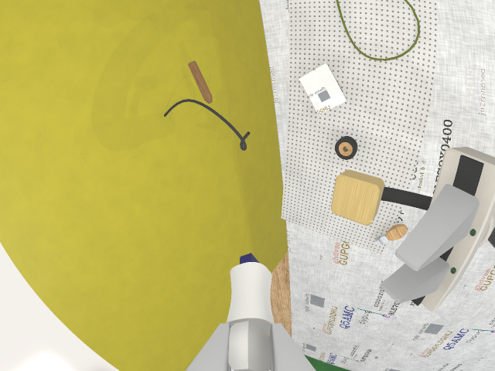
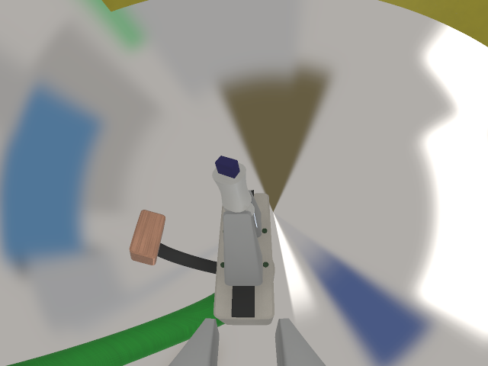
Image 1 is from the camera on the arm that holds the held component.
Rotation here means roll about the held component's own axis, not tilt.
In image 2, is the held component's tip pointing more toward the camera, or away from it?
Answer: Toward
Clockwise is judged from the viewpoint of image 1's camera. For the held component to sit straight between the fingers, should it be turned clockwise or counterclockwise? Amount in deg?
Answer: Clockwise, 28°
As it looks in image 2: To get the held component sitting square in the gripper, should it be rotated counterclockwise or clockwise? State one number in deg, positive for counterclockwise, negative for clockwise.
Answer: 28
